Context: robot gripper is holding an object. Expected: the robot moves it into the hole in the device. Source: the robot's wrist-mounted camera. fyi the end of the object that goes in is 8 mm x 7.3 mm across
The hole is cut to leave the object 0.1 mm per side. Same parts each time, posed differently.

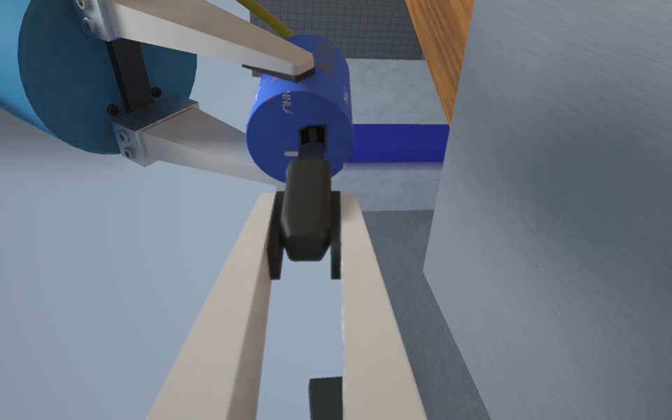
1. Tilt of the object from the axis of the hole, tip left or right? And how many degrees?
0°
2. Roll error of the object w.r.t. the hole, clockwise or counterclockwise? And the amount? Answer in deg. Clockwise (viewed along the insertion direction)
0°
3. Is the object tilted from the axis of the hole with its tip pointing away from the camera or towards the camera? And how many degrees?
0°
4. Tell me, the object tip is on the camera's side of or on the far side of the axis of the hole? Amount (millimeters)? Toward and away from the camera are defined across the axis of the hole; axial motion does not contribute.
0.0 mm
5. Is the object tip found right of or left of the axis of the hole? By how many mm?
0.0 mm
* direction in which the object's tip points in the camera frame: [0.00, -0.61, 0.79]
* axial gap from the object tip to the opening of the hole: 9.0 mm

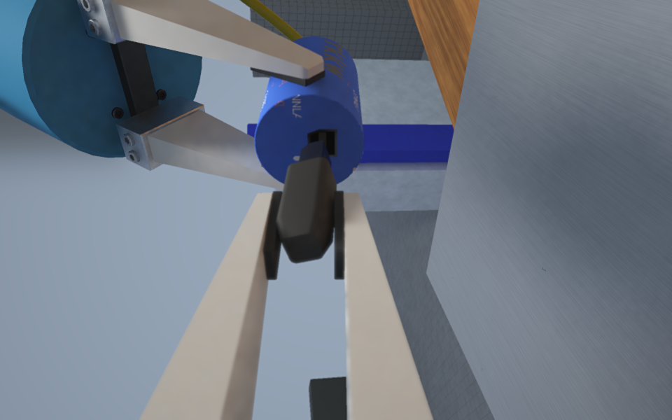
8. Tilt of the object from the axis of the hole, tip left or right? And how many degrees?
right, 2°
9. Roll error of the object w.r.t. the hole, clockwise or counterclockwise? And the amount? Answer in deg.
counterclockwise, 17°
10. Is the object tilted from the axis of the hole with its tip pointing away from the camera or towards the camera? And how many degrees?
0°
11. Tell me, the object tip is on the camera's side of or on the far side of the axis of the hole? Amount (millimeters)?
far side, 0.2 mm
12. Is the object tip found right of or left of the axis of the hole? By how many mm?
left, 1.9 mm
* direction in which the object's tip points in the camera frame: [0.04, -0.61, 0.79]
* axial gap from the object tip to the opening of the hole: 6.0 mm

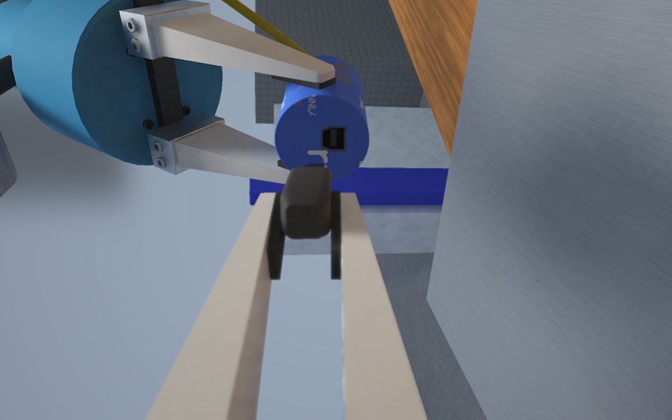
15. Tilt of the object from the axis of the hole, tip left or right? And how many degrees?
right, 1°
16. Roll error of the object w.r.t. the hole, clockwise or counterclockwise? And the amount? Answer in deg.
0°
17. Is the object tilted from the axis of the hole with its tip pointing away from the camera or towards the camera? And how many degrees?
away, 14°
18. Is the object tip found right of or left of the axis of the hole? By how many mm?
left, 6.3 mm
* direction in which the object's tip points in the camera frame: [0.00, -0.32, 0.95]
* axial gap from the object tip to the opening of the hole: 27.9 mm

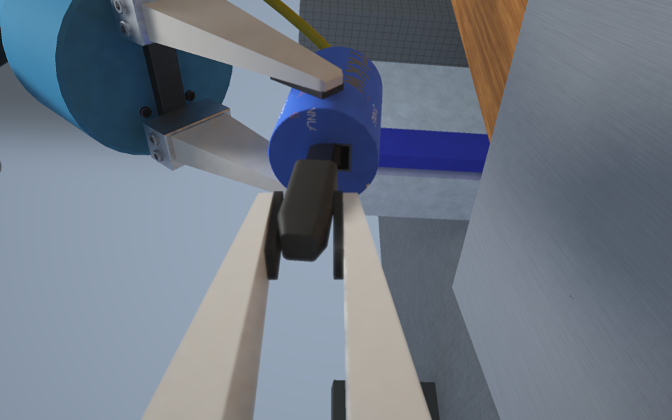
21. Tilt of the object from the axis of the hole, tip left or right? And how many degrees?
0°
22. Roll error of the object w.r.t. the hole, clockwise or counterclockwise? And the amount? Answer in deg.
counterclockwise, 1°
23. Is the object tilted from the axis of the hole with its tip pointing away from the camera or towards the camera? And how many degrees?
0°
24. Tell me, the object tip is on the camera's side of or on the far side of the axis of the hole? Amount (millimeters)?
camera's side, 1.0 mm
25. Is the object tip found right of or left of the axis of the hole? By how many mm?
left, 4.3 mm
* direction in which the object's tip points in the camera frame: [0.11, -0.60, 0.79]
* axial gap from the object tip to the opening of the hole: 1.7 mm

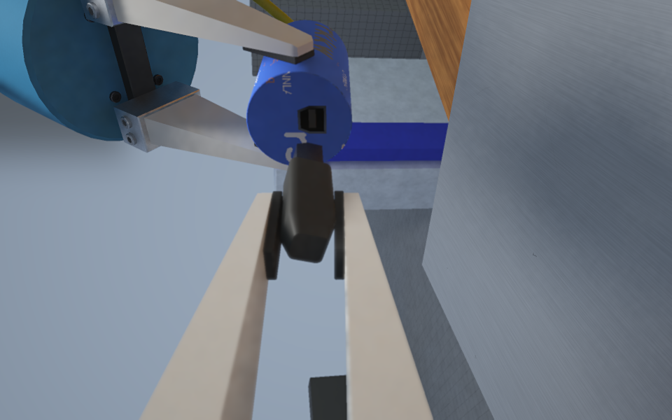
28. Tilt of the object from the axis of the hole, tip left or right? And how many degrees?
left, 3°
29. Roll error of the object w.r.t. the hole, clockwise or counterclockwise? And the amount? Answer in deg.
clockwise, 17°
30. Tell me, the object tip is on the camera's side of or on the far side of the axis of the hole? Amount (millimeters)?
far side, 3.3 mm
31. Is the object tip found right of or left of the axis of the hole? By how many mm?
left, 0.8 mm
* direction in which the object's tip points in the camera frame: [-0.06, -0.61, 0.79]
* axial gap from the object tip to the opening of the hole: 15.4 mm

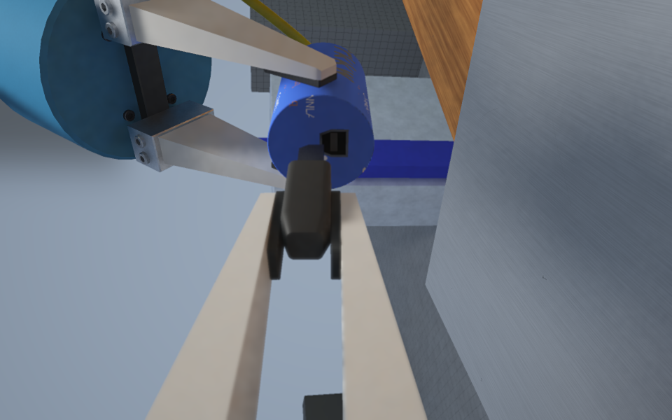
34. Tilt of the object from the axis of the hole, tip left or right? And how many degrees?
0°
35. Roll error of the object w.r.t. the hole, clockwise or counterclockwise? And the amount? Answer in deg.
counterclockwise, 1°
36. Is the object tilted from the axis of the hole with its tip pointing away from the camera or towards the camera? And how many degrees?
0°
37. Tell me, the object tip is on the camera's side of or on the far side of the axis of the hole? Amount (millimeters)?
camera's side, 0.5 mm
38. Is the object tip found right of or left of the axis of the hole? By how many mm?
left, 6.6 mm
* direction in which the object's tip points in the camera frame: [0.00, -0.59, 0.81]
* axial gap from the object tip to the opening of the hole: 9.4 mm

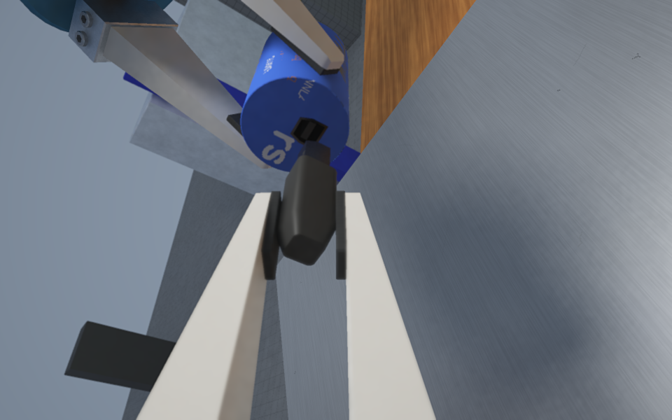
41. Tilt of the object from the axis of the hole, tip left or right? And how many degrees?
0°
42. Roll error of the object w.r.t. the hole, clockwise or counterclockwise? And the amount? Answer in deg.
counterclockwise, 1°
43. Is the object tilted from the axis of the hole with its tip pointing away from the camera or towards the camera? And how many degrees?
0°
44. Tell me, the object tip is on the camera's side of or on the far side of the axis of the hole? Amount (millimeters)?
far side, 0.6 mm
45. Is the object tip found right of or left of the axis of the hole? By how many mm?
right, 2.2 mm
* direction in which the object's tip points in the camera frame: [0.01, -0.63, 0.77]
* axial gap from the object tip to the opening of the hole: 10.4 mm

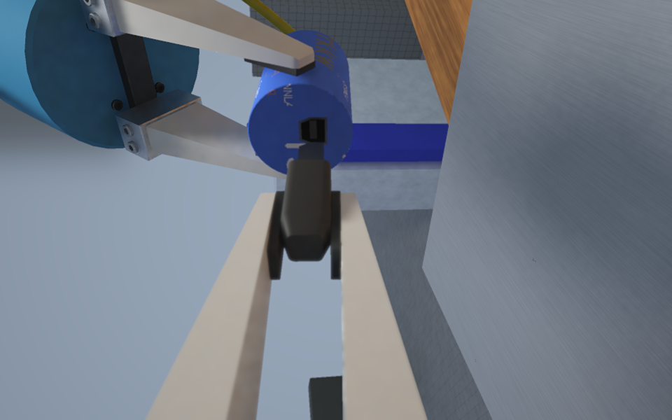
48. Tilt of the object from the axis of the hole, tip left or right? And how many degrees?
0°
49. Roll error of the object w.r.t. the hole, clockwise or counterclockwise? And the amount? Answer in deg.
0°
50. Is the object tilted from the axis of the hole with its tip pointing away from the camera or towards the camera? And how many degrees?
0°
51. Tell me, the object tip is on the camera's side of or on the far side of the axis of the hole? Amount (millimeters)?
camera's side, 0.1 mm
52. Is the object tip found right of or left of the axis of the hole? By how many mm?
right, 0.1 mm
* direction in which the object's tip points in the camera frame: [0.00, -0.61, 0.79]
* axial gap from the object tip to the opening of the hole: 14.2 mm
